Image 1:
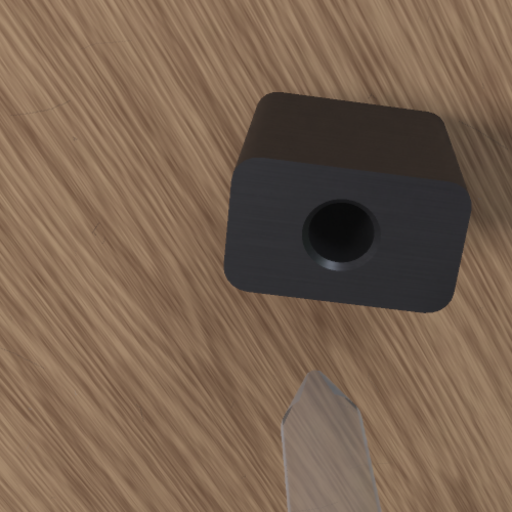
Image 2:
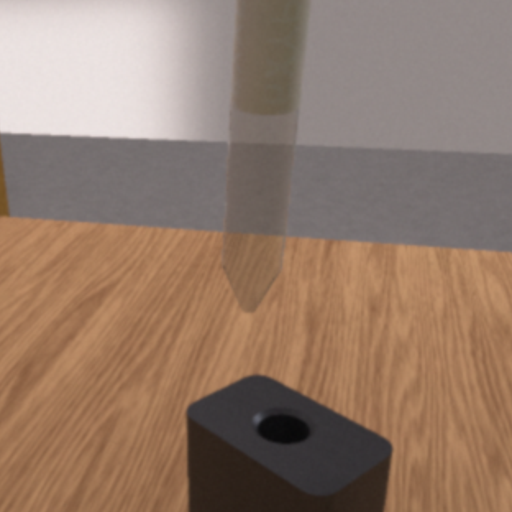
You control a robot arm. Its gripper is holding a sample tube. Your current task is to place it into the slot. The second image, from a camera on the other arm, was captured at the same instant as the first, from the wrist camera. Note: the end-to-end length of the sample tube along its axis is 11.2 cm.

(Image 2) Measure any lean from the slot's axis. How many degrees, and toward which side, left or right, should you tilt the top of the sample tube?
3 degrees, left
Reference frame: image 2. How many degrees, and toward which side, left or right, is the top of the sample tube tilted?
3 degrees, right
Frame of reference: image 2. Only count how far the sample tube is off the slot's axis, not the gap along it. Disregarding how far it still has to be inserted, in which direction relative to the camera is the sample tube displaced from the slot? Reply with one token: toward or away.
toward
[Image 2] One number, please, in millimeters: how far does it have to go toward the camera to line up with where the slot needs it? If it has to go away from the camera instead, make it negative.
-7.3 mm
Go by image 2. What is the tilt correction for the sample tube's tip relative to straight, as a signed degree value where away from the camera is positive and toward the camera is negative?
-9°
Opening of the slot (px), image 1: (341, 235)
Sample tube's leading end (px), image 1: (314, 377)
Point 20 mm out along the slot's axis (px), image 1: (340, 273)
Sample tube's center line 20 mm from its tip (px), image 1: (325, 449)
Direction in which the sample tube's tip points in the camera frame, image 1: [-0.13, -0.47, 0.87]
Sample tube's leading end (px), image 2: (248, 308)
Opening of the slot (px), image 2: (283, 425)
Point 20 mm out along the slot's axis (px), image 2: (286, 367)
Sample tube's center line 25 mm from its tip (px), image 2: (255, 225)
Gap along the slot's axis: 41.5 mm
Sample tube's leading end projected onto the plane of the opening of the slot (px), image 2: (245, 437)
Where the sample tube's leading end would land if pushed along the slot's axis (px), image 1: (320, 281)
